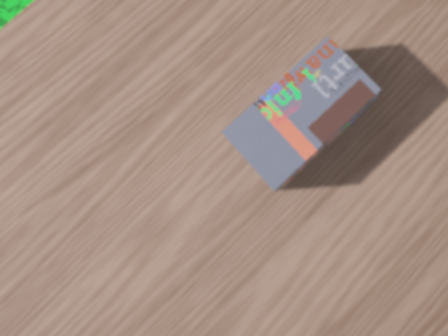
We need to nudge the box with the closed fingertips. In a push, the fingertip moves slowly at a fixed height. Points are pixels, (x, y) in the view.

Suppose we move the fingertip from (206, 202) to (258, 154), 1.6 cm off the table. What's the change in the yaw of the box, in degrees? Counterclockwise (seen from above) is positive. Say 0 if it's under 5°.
0
